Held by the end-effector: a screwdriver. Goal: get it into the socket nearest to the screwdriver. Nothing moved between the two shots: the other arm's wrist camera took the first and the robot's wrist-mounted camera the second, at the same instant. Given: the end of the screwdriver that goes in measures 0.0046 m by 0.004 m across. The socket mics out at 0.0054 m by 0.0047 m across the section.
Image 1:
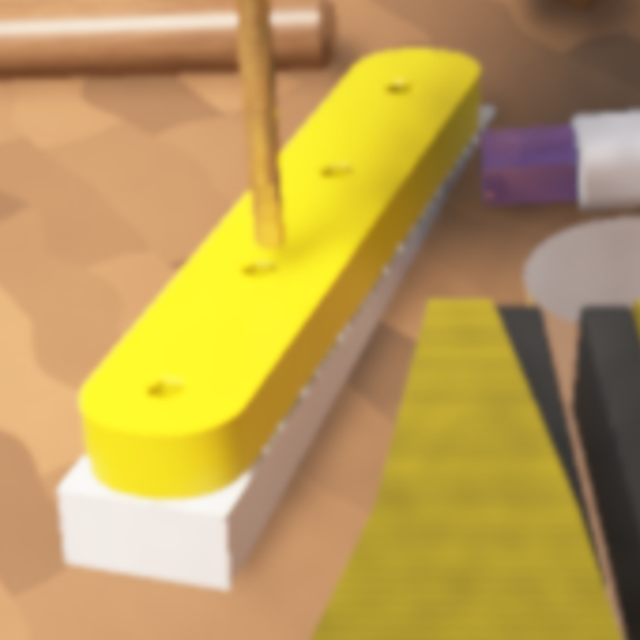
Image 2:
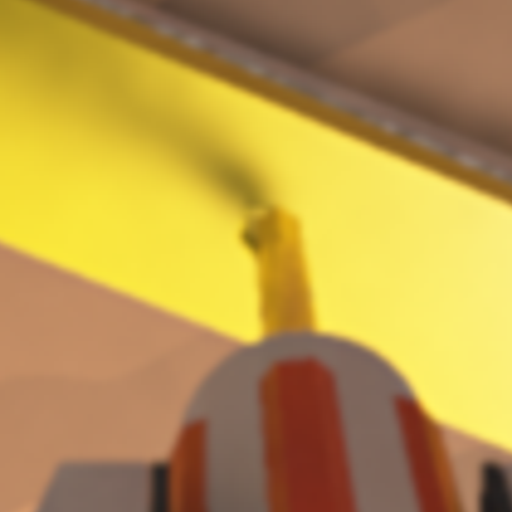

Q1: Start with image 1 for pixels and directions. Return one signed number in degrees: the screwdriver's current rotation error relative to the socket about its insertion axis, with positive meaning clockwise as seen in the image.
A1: -23
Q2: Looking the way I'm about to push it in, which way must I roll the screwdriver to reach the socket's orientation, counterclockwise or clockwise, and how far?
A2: Clockwise, 23°.
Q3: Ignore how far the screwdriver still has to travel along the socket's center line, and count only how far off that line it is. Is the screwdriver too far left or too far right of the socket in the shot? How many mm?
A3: Right, 2 mm
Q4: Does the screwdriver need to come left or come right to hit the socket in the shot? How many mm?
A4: Left, 2 mm
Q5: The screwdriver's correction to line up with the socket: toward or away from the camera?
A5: Away
